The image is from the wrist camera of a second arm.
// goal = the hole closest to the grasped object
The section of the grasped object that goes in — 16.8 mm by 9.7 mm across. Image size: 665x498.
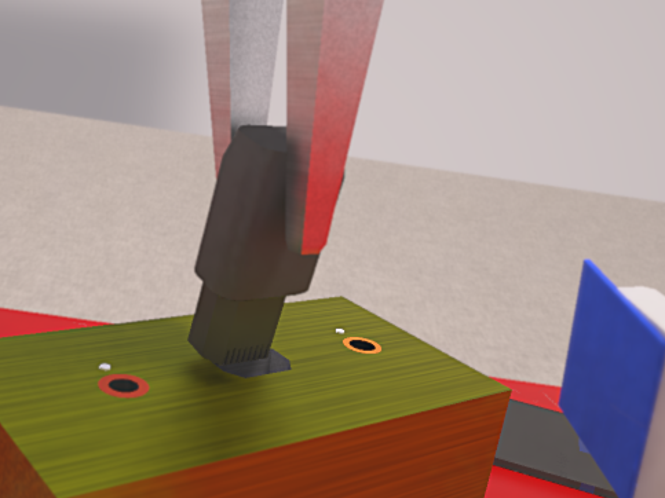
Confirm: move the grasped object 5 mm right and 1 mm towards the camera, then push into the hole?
Not yet. Swing the grasped object's top 6.4 degrees left and 8.0 degrees away from the camera, pivoting on its tip. Then make that move, and slide it straight in.
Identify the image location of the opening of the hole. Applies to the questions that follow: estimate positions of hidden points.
(254, 363)
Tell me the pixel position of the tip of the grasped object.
(232, 349)
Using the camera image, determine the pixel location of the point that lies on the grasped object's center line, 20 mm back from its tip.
(255, 267)
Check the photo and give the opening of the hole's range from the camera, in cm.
18.4 cm
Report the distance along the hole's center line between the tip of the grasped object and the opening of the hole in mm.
2 mm
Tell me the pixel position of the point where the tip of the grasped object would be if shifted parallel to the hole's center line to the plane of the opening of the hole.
(230, 356)
